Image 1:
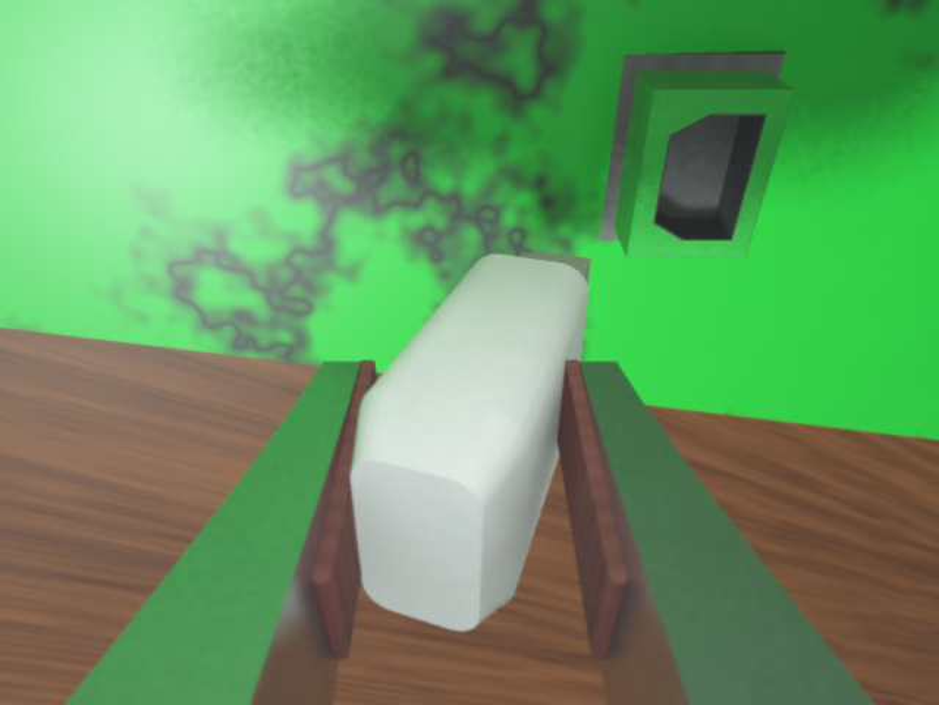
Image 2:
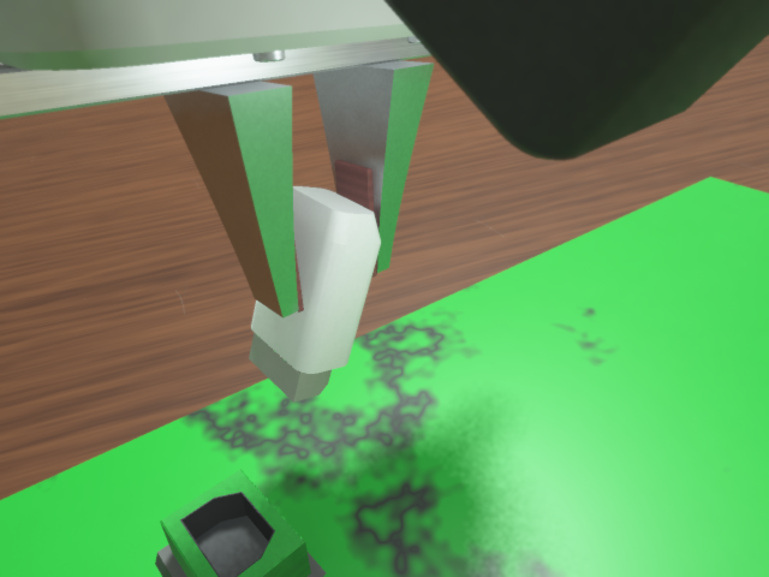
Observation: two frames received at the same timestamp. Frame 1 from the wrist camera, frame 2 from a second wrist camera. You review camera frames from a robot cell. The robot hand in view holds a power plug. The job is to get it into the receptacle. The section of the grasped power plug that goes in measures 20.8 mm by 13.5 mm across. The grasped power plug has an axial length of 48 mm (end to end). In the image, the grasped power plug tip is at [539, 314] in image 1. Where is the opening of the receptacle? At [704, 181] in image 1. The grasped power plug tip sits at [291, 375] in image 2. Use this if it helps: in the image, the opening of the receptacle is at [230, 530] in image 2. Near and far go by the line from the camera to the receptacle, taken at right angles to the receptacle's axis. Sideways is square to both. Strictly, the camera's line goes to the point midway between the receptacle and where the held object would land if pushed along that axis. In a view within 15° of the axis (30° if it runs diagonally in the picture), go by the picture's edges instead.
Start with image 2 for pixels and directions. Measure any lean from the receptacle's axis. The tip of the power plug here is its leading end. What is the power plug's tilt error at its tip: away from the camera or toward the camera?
The tip is off by 3° toward the camera.
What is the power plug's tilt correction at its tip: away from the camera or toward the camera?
The tip needs 3° away from the camera.
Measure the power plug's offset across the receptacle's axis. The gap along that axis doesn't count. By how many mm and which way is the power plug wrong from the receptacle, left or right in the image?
22.0 mm right
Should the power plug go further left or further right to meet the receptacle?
left
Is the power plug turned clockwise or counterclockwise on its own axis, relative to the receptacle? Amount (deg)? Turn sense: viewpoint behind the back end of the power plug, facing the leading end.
0°
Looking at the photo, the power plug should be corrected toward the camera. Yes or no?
Yes
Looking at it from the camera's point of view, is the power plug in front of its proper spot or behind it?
behind
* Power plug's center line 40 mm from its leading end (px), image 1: [448, 490]
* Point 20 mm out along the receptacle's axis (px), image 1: [747, 233]
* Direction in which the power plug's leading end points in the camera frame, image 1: [0.32, -0.49, 0.81]
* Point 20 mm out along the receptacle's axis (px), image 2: [213, 471]
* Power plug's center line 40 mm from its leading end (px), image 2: [325, 232]
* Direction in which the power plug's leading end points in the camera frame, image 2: [-0.26, 0.91, 0.33]
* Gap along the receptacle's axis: 22.1 mm
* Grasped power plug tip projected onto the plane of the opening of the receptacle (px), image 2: [301, 435]
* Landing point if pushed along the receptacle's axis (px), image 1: [528, 248]
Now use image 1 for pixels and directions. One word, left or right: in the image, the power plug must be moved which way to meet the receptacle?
right
